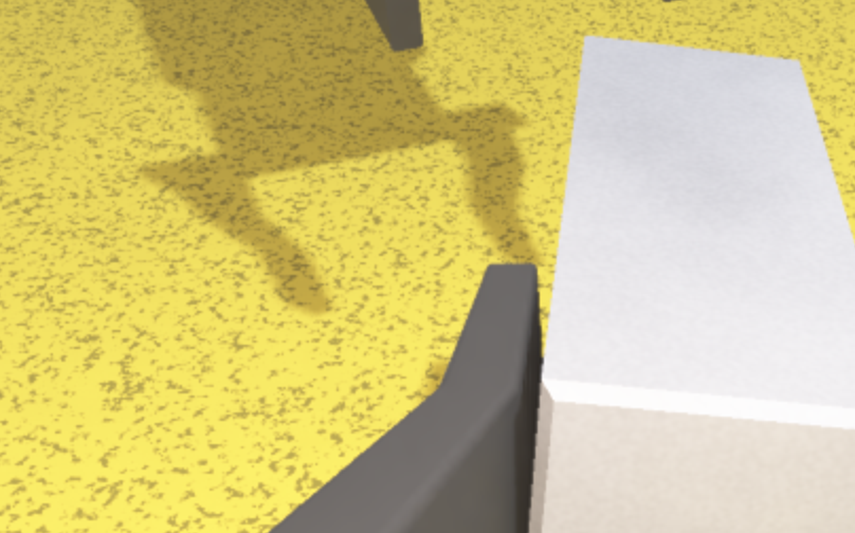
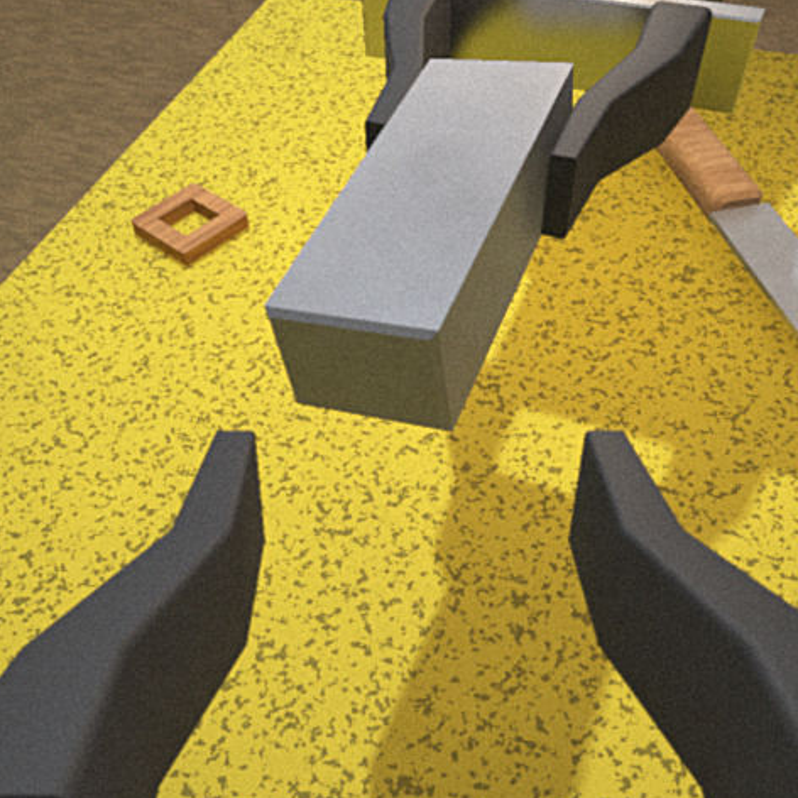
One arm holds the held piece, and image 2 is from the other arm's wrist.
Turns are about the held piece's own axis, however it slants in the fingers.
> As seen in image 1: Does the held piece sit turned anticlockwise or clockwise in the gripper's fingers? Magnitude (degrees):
clockwise, 6.9°
